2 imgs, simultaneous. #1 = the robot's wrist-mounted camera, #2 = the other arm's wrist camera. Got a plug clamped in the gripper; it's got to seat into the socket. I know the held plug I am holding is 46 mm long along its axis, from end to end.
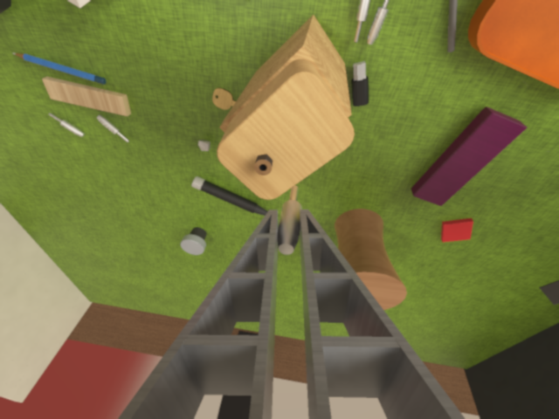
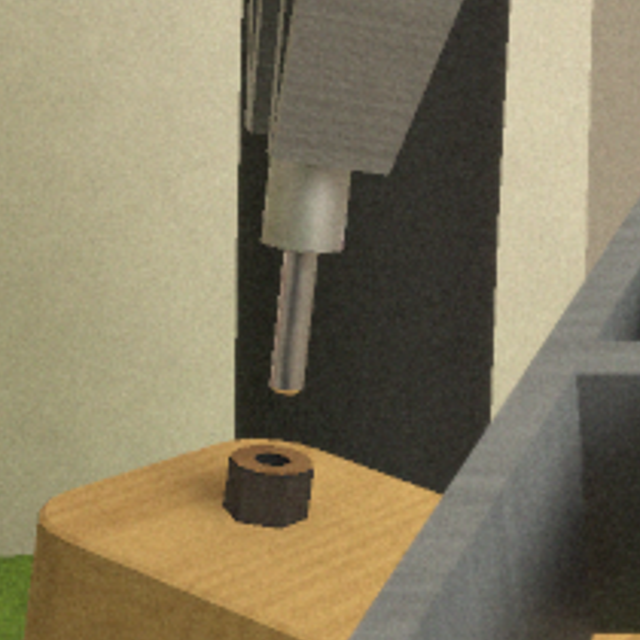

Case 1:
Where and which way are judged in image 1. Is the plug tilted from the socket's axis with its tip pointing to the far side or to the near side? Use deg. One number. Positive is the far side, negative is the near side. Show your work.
Tip at (295, 187)
30 mm back along its center line: (289, 223)
If it were straight, that would be at (296, 223)
The difference has a component of 0.6 px to the far side
At about 1.66 px/mm, that's 0.6 / 1.66 = 0.4 mm
Its tail end leans asin(0.4 / 30) = 1° that way, so its tip points to the near side
So: -1
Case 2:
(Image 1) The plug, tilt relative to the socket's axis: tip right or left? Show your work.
Tip at (295, 187)
30 mm back along its center line: (289, 223)
If it were straight, that would be at (296, 223)
The difference has a component of 6.7 px left
At about 2.18 px/mm, that's 6.7 / 2.18 = 3.1 mm
Its tail end leans asin(3.1 / 30) = 6° that way, so its tip points right
So: Right
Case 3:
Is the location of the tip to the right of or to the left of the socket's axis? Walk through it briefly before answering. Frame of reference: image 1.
Tip at (295, 187), socket at (263, 167)
Gap along the axis ≈ 15.8 mm
Pushed straight in, it lands at (294, 173)
Its miss has a component of 31.6 px right
Scale that way ≈ 1.69 px/mm
Offset = 31.6 / 1.69 = 18.7 mm
So: Right
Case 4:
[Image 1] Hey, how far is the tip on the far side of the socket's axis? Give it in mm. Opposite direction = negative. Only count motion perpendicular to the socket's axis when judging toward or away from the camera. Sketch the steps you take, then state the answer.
Image 1: tip at (295, 187), socket at (263, 167)
Image 2: tip at (286, 391), socket at (272, 459)
Let g be the gap along the axis, d the offset away from image 1's camera, and s the offset to the right in image 1
s ≈ 18.8 mm
In image 1 it looks 8.1 mm out along the axis: 0.48 g + 0.87 d - 0.11 s = 8.1
In image 2 it looks 8.3 mm out along the axis: 0.94 g - 0.06 d - 0.34 s = 8.3
Solving: g = 15.8 mm, d = 3.0 mm
So: 3.0
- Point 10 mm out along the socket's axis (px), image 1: (261, 176)
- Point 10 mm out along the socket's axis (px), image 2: (282, 387)
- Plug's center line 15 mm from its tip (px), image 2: (299, 269)
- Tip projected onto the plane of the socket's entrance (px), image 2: (268, 514)
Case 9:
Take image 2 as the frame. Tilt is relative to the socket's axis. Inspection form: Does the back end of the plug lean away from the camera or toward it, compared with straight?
The back end leans 6° away from the camera.
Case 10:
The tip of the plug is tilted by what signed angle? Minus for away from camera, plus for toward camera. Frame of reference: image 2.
+6°
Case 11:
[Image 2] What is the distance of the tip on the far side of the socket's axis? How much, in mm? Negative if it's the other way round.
-19.0
